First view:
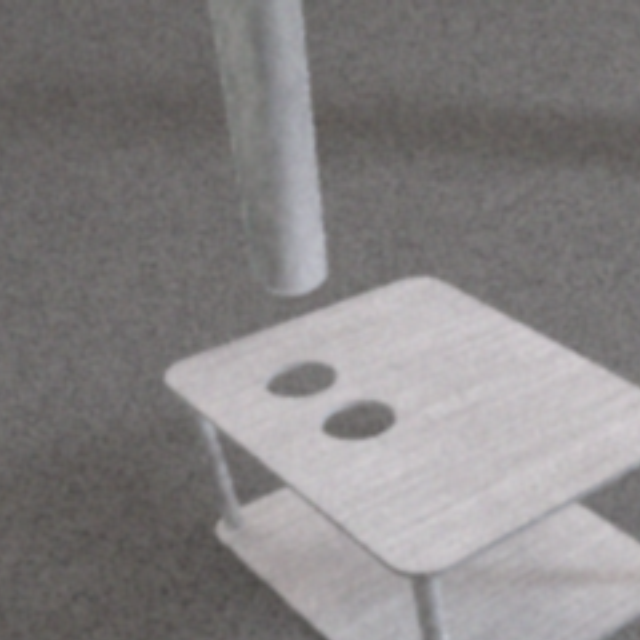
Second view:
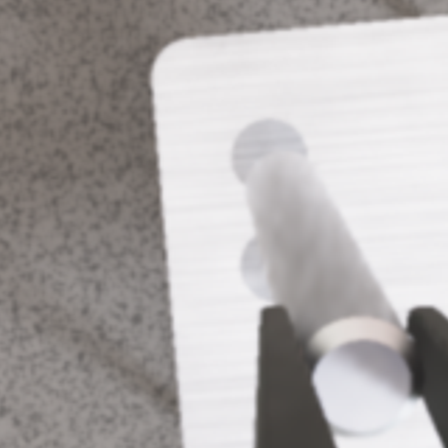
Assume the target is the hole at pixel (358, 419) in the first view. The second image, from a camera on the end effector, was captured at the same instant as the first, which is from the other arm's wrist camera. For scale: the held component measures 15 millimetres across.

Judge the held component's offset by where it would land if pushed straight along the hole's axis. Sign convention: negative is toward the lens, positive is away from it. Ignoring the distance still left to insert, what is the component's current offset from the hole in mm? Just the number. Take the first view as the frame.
17

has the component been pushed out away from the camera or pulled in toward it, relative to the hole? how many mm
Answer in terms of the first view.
pushed out away from the camera, 17 mm

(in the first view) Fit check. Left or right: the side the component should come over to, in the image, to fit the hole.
Right

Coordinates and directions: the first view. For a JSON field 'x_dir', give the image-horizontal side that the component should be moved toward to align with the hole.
right

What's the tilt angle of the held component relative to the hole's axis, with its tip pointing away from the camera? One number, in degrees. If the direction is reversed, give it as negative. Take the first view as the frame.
8

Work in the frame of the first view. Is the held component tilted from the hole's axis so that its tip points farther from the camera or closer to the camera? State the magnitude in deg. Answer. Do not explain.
farther, 8°

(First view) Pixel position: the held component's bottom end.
[291, 280]

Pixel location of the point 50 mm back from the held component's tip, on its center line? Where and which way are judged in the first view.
[257, 18]

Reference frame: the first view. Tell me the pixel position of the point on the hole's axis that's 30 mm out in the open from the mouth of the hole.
[332, 288]

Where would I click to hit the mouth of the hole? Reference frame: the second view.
[278, 265]

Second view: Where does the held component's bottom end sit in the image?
[282, 186]

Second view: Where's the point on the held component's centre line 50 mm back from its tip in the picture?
[313, 263]

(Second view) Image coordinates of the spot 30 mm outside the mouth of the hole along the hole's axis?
[288, 288]

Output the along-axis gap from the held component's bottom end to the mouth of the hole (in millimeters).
25 mm

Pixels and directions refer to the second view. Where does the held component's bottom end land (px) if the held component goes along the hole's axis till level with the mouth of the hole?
[274, 177]

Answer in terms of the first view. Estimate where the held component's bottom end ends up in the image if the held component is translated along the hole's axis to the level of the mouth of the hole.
[314, 385]
